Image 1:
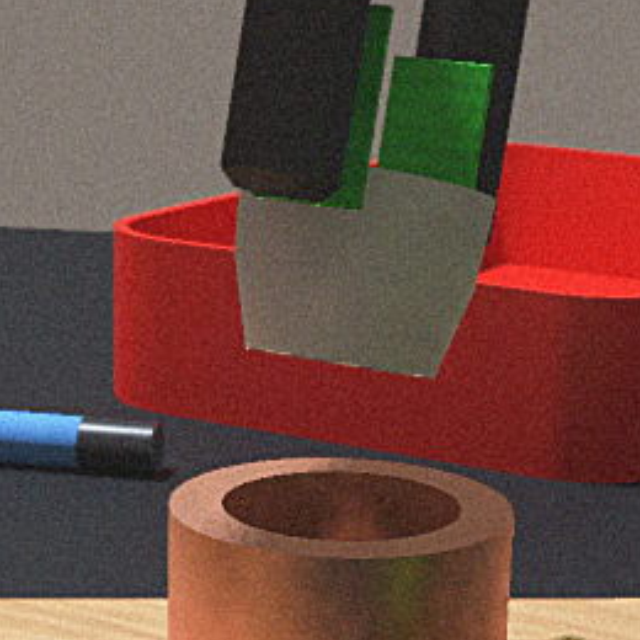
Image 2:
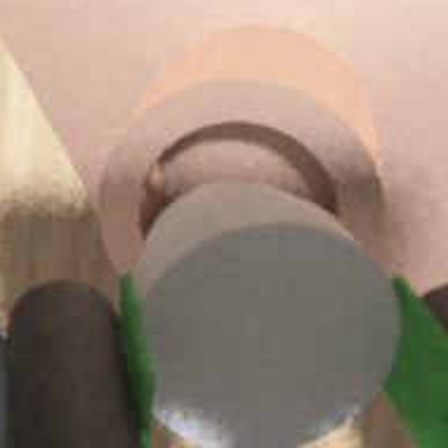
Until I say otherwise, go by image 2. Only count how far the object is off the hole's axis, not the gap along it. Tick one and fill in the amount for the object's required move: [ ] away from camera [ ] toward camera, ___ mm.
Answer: Away from camera, 1 mm

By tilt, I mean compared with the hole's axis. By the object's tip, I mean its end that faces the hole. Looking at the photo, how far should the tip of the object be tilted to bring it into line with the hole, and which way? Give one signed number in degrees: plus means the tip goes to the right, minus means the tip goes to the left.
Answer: 16°

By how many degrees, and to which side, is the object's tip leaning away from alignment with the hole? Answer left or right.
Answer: 16 degrees, left
